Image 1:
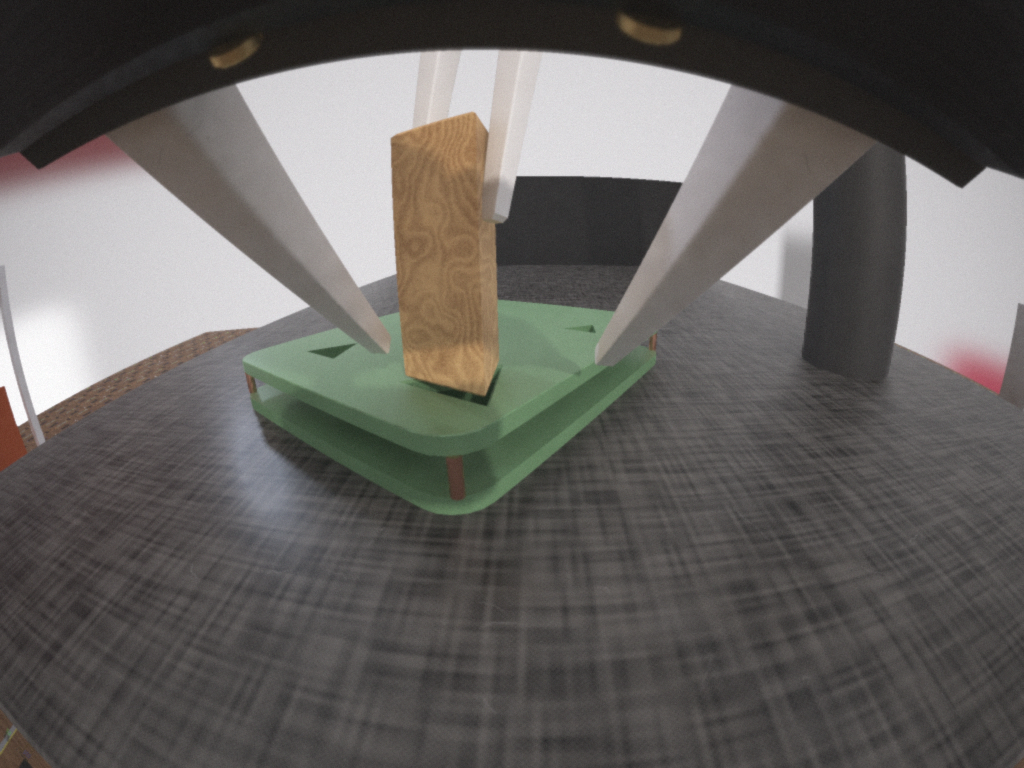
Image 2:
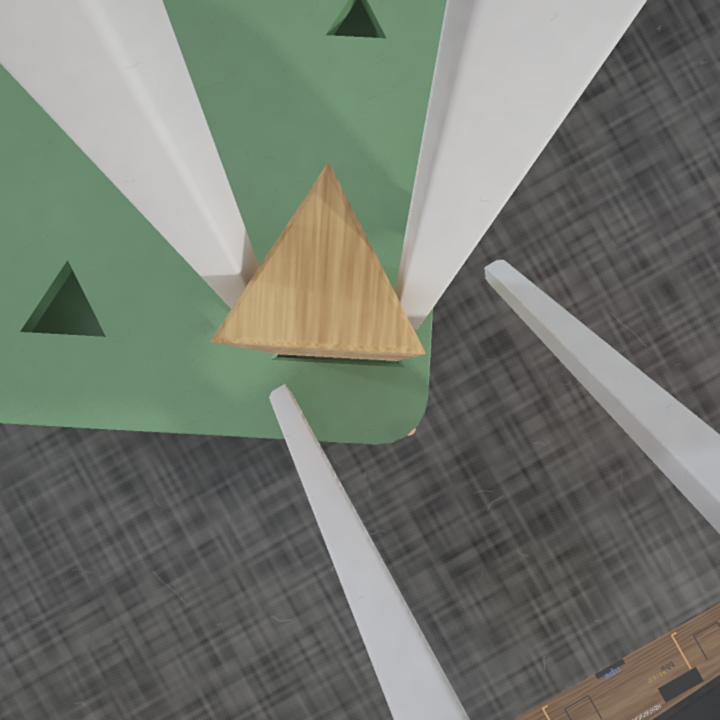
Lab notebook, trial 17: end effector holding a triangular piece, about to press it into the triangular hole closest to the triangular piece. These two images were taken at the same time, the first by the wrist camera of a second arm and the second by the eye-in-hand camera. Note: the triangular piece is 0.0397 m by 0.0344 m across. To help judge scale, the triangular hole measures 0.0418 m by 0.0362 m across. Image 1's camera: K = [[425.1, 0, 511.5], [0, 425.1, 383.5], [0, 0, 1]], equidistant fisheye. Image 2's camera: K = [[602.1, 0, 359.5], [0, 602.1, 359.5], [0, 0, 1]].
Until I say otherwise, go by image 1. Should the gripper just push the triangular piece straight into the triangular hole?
Yes. It's lined up and straight, so slide it straight in.
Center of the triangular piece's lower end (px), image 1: (463, 378)
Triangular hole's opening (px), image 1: (462, 382)
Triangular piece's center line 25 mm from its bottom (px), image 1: (459, 313)
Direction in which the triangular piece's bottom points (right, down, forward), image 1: [0.02, 0.94, 0.35]
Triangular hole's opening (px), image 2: (339, 324)
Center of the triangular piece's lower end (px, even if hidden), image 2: (339, 323)
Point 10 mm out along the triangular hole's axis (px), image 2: (338, 322)
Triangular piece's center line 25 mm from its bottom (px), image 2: (336, 316)
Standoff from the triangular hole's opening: 1.5 mm
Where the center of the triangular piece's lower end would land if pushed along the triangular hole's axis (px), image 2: (339, 323)
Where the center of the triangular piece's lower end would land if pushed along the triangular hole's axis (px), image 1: (463, 382)
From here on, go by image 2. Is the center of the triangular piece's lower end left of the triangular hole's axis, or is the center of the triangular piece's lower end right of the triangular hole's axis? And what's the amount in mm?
0.0 mm
